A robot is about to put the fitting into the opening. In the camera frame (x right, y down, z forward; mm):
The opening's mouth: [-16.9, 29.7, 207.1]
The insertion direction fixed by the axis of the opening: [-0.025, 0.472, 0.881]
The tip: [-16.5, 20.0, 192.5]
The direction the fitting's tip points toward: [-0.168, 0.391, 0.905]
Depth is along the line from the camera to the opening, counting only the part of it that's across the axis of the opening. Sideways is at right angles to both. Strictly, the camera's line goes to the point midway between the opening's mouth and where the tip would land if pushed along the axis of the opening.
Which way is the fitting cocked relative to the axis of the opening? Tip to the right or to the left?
left
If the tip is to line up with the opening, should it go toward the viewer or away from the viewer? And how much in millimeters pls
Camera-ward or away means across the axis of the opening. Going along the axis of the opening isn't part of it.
1.7 mm toward
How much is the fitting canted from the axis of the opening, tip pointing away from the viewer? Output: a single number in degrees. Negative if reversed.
6
